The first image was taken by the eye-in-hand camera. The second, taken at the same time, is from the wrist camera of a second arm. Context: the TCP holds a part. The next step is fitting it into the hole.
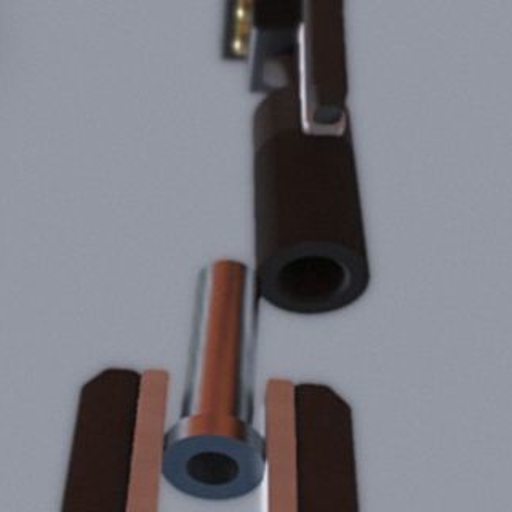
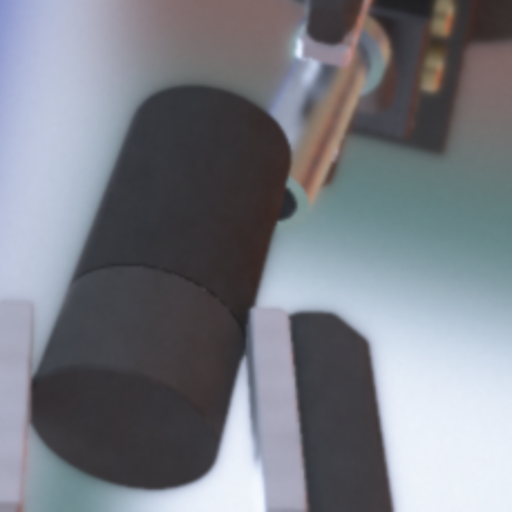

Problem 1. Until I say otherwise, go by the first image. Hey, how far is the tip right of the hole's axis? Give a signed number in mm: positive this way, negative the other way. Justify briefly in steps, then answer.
Tip at [228, 283], hole at [312, 279]
Gap along the axis ≈ 4.5 mm
Pushed straight in, it lands at [228, 247]
Its miss has a component of 82.8 px left
Scale that way ≈ 10.04 px/mm
Offset = 82.8 / 10.04 = 8.2 mm
Answer: -8.2
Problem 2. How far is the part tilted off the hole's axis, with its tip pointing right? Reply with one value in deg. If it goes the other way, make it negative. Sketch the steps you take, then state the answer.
Tip at [228, 283]
20 mm back along its center line: [213, 458]
If it were straight, that would be at [228, 477]
The difference has a component of 12.9 px left
At about 12.41 px/mm, that's 12.9 / 12.41 = 1.0 mm
Its rear end leans asin(1.0 / 20) = 3° that way, so its tip points right
Answer: 3
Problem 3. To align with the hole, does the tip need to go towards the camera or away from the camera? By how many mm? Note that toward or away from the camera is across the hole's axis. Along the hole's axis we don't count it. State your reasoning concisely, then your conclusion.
The first image: tip at [228, 283], hole at [312, 279]
The second image: tip at [270, 199], hole at [209, 146]
Let g be the gap along the axis, d the offset away from the first image's camera, and s the offset to the right in the first image
s ≈ -8.2 mm
In the first image it looks -0.2 mm out along the axis: 0.78 g + 0.63 d + 0.03 s = -0.2
In the second image it looks 5.6 mm across the axis (right is positive): -1.0 d - 0.03 s = 5.6
Solving: g = 4.4 mm, d = -5.4 mm
Answer: 5.4 mm away
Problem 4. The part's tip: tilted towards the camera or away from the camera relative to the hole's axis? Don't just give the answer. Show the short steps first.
If it were straight, the part would be seen about 51° from end-on
It's seen about 44° from end-on
Its rear end leans 51 - 44 = 7° towards the camera, so its tip points away from the camera
Answer: Away
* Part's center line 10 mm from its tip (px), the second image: [307, 120]
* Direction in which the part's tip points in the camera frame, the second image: [-0.36, 0.52, -0.77]
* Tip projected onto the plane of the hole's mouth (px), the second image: [259, 243]
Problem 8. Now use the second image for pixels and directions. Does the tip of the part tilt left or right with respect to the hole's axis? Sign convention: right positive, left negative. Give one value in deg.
-7
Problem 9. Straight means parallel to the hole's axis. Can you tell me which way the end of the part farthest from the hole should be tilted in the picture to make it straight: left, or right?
Left
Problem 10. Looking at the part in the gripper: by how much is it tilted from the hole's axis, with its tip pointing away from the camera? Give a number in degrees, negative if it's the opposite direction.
-3
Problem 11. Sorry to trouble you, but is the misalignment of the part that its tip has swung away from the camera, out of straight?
No
